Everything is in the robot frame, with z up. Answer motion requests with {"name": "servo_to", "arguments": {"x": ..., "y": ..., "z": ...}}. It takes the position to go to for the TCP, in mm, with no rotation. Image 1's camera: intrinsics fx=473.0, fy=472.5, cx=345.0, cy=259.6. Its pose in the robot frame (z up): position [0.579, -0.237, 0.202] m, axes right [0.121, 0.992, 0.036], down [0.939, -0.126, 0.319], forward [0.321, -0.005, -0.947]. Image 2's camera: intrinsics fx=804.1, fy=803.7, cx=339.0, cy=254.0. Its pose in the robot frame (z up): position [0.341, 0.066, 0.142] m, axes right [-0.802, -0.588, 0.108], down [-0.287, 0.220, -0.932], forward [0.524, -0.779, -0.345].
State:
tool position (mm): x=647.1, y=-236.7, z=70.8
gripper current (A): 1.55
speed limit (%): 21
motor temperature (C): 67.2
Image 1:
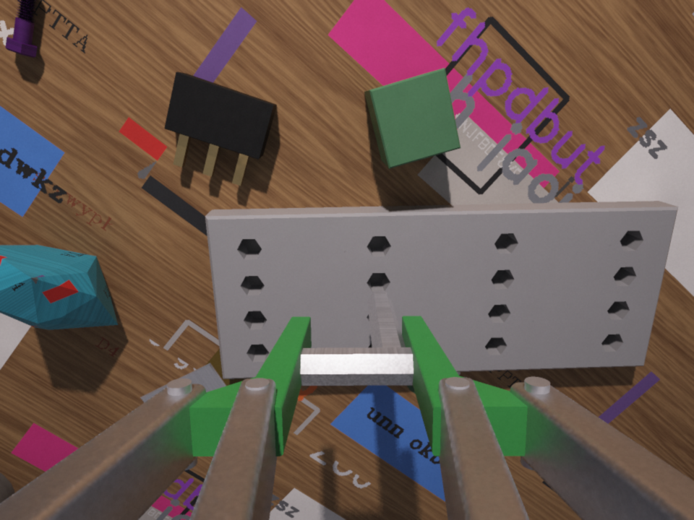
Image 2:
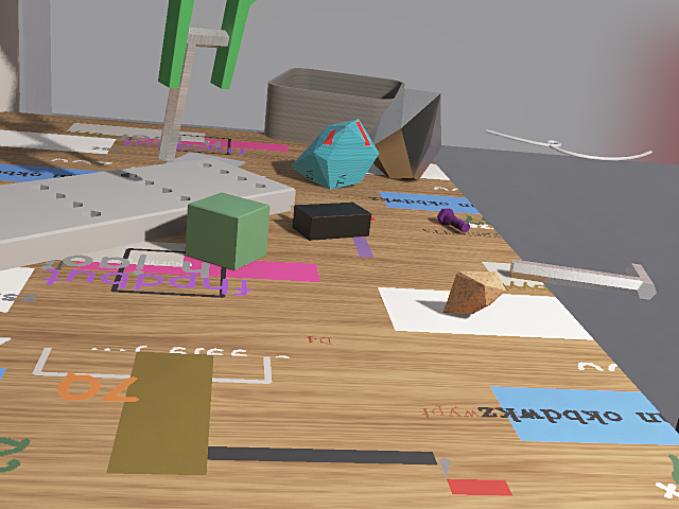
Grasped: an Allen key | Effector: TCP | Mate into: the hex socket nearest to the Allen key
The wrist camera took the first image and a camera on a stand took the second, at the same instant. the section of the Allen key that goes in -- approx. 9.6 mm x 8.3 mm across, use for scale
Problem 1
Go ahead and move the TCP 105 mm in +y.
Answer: {"name": "servo_to", "arguments": {"x": 647.1, "y": -131.7, "z": 70.8}}
